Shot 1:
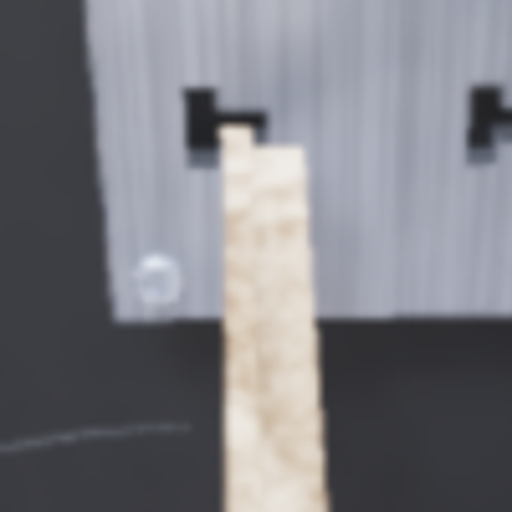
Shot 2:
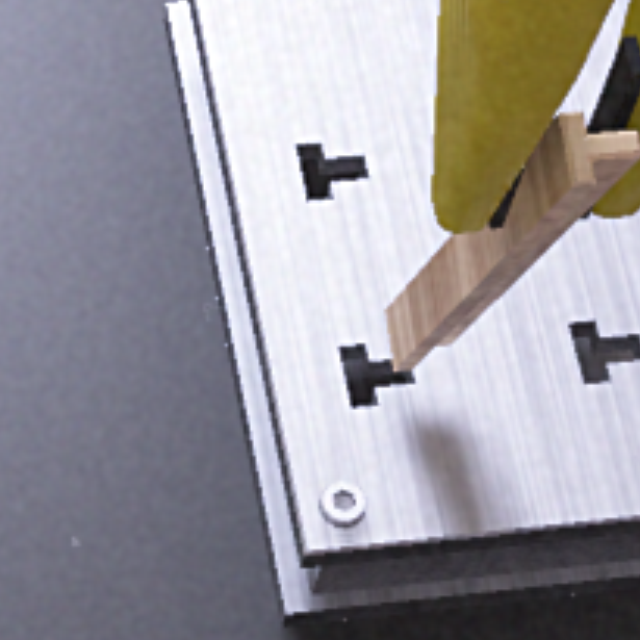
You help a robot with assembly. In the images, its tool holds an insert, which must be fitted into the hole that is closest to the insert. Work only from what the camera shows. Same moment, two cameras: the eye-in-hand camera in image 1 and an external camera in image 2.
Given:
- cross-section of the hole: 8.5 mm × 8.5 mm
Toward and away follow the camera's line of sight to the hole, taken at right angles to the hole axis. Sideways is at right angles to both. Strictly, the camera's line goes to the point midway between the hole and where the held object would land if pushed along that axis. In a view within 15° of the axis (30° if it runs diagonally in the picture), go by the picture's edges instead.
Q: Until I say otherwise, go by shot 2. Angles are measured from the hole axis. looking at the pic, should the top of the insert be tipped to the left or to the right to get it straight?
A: left
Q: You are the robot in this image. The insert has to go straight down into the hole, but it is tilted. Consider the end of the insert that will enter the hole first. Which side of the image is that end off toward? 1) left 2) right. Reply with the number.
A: 1
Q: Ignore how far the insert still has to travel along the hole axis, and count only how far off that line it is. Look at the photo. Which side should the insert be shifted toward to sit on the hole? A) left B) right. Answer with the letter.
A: A
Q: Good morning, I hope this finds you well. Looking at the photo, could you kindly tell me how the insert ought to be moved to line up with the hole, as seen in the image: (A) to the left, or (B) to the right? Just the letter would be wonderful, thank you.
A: A
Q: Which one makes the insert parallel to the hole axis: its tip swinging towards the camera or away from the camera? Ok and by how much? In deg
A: 12 deg towards
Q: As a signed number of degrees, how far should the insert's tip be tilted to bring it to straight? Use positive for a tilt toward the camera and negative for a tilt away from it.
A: +12°
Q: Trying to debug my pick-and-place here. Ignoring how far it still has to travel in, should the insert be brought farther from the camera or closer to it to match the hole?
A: Closer
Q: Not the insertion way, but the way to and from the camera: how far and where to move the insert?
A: 2 mm closer to the camera
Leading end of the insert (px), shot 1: (263, 155)
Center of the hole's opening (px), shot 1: (226, 128)
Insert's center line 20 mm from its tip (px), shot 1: (268, 296)
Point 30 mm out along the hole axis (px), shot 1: (220, 266)
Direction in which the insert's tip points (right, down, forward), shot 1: [-0.04, -0.79, 0.61]
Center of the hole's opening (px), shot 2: (378, 373)
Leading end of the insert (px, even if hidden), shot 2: (418, 338)
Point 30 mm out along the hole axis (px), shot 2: (417, 255)
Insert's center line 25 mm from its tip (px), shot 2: (467, 287)
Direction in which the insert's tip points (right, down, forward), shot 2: [-0.08, 0.29, 0.95]
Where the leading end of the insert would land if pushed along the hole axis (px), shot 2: (408, 367)
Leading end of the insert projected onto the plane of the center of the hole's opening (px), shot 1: (263, 124)
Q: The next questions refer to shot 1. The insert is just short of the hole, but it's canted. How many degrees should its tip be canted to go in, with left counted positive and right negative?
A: -2°
